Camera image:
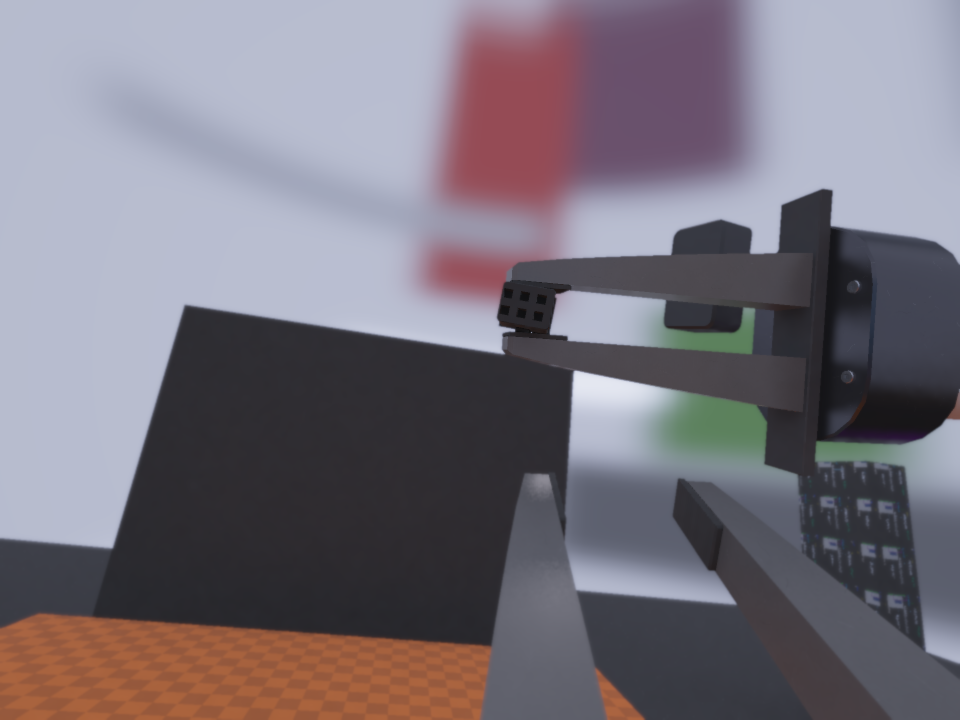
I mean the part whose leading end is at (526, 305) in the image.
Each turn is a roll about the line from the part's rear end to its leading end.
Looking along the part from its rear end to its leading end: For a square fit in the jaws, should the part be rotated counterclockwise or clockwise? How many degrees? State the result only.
7.6° clockwise
